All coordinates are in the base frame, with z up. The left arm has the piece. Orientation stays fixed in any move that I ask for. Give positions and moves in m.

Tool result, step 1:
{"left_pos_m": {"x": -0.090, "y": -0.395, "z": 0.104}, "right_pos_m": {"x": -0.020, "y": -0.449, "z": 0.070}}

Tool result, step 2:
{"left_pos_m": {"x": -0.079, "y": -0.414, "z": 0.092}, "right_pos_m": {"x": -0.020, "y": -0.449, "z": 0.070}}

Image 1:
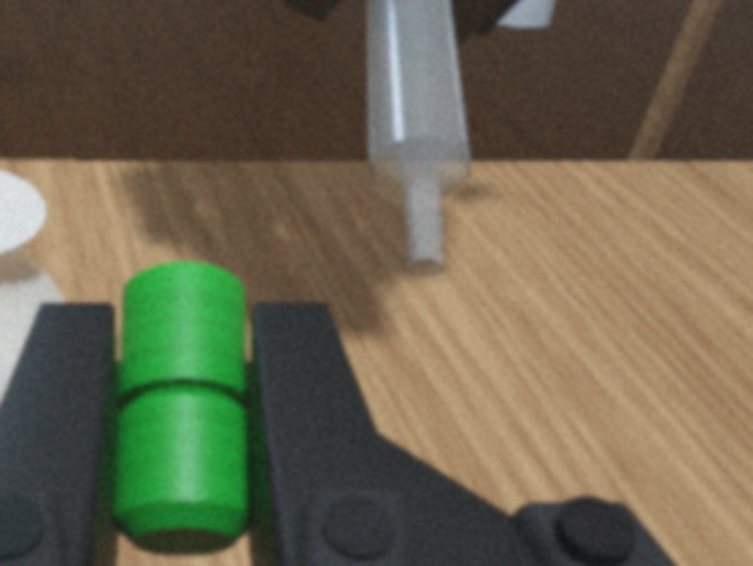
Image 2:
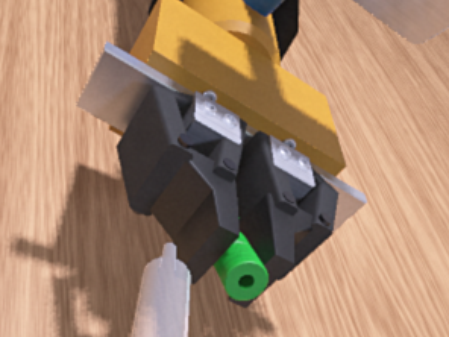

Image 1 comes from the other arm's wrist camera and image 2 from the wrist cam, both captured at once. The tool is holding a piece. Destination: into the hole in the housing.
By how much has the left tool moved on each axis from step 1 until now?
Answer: {"x": 0.011, "y": -0.019, "z": -0.012}

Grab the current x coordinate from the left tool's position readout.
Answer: -0.079
